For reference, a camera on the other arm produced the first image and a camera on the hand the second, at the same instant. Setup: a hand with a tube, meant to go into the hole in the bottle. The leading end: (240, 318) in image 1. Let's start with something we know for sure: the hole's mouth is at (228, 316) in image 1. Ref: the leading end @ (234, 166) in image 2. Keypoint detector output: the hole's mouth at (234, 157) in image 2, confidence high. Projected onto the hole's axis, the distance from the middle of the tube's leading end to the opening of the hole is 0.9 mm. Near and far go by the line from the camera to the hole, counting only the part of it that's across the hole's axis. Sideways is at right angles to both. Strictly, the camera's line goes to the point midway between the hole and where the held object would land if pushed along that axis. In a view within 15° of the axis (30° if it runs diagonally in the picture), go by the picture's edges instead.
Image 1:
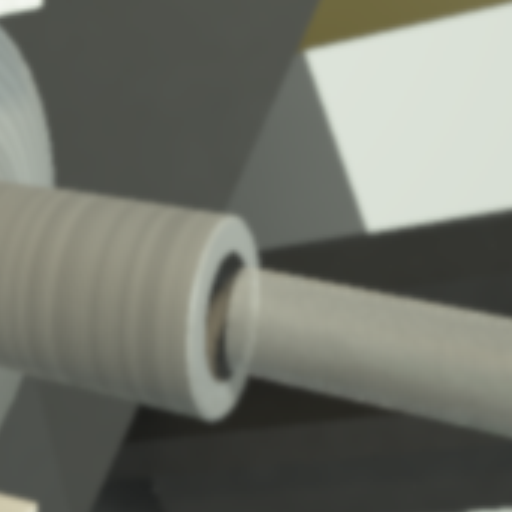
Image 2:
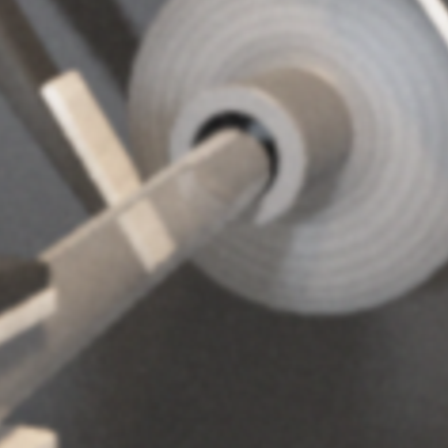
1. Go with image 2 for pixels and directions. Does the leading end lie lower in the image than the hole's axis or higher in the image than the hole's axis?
Lower
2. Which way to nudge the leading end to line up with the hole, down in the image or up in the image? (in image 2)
Up
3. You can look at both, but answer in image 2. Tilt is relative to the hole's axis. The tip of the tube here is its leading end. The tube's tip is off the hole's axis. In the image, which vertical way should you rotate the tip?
Down
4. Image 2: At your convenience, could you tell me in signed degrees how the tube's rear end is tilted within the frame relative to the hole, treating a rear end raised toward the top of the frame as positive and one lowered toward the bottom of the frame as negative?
-4.1°
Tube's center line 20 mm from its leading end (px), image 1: (445, 363)
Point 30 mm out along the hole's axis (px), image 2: (164, 190)
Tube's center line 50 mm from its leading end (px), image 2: (106, 266)
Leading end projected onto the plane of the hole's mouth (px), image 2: (236, 165)
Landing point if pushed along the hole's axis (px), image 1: (231, 316)
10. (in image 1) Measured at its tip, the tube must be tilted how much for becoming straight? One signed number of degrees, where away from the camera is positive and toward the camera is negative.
+4.5°
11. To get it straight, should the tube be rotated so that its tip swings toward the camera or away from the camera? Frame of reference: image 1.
Away from the camera
